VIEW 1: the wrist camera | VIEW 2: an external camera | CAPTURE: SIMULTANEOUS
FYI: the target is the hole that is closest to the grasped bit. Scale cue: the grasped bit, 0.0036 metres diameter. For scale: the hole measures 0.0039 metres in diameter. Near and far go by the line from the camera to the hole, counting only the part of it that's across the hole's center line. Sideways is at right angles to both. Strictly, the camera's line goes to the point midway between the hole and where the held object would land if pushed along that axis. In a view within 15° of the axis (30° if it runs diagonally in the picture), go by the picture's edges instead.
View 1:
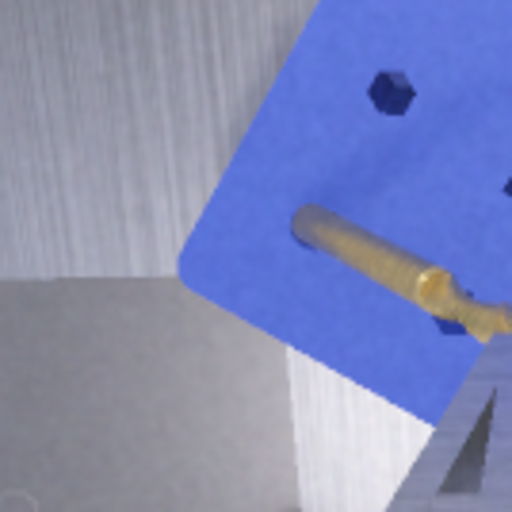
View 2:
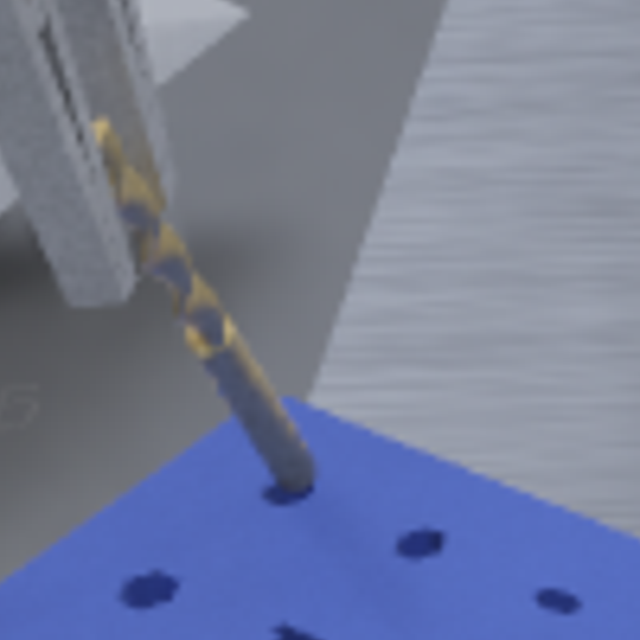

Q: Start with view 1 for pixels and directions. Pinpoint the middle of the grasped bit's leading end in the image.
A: (309, 221)

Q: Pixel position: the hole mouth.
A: (313, 228)

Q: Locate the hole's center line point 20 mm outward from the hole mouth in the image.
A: (276, 294)

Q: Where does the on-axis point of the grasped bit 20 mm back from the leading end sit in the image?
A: (405, 273)

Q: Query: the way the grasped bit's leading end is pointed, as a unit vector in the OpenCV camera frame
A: [-0.53, -0.30, 0.79]

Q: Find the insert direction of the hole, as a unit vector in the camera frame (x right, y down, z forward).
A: [-0.03, -0.36, 0.93]

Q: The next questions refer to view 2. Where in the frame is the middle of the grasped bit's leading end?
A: (296, 472)

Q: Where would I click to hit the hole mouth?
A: (287, 489)

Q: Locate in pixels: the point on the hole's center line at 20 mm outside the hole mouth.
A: (239, 275)

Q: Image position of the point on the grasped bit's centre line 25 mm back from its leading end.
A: (211, 336)

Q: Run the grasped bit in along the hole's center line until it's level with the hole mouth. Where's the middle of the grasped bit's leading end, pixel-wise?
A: (300, 488)

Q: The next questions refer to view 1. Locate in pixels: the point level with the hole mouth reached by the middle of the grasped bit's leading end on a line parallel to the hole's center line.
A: (311, 217)

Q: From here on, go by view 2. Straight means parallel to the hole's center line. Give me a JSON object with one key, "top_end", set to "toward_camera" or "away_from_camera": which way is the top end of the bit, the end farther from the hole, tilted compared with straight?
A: {"top_end": "toward_camera"}

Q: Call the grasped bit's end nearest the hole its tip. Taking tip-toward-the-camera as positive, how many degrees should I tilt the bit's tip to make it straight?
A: 29 degrees

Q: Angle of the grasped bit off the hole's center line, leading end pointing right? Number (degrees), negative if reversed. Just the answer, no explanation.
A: 9

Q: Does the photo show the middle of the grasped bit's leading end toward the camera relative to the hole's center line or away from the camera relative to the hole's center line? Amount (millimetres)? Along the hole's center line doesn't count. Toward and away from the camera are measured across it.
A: 0.3 mm toward

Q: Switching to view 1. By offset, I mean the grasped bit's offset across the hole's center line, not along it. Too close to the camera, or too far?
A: Too close.

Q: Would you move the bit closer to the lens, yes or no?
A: No
